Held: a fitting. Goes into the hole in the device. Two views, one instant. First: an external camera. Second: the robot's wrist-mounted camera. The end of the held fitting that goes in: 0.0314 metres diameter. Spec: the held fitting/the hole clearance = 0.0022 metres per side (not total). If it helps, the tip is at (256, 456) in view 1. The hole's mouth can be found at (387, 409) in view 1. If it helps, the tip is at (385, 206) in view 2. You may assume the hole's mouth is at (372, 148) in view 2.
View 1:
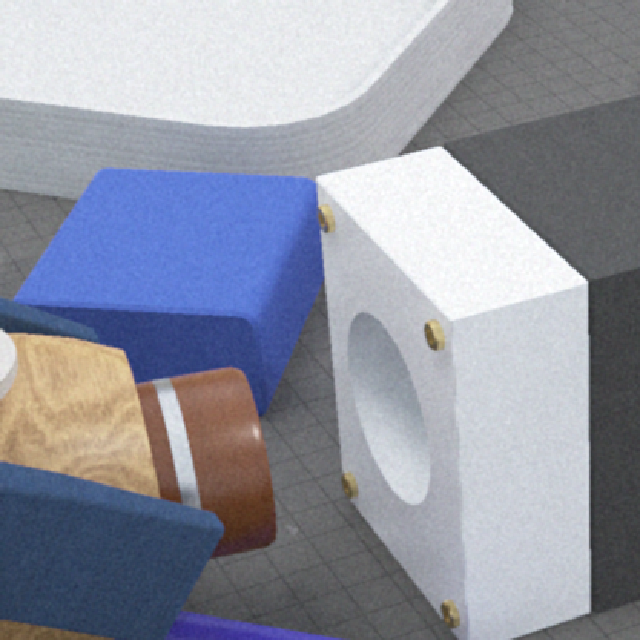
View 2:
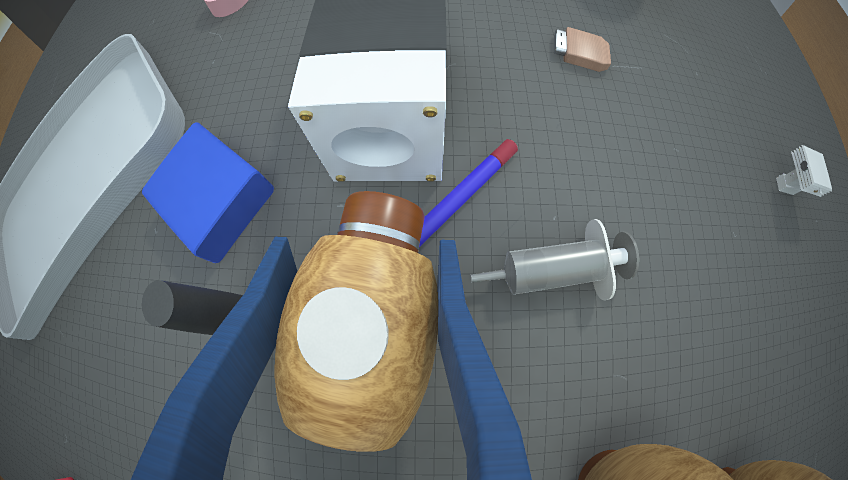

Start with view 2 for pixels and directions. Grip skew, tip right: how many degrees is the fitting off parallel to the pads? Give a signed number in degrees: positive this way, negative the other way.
+10
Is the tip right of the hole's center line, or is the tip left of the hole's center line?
right
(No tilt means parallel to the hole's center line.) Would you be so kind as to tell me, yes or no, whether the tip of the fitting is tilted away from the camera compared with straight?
No
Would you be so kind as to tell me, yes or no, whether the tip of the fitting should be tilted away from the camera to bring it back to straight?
Yes
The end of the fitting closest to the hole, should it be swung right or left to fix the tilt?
It should be swung left.
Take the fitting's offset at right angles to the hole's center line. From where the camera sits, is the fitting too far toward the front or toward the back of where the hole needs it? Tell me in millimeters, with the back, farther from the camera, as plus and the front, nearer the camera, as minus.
-4.7 mm
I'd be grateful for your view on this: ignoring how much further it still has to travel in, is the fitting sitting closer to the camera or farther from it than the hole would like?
closer
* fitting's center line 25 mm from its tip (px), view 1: (110, 483)
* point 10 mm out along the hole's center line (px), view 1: (336, 424)
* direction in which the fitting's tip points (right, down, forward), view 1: [0.95, -0.20, 0.24]
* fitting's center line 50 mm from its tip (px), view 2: (358, 334)
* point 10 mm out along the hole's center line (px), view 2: (370, 169)
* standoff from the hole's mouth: 27.7 mm
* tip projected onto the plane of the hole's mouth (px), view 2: (389, 144)
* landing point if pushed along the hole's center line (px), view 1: (404, 413)
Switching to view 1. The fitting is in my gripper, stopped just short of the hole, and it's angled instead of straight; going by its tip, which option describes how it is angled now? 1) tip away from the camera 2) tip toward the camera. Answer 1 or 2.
2
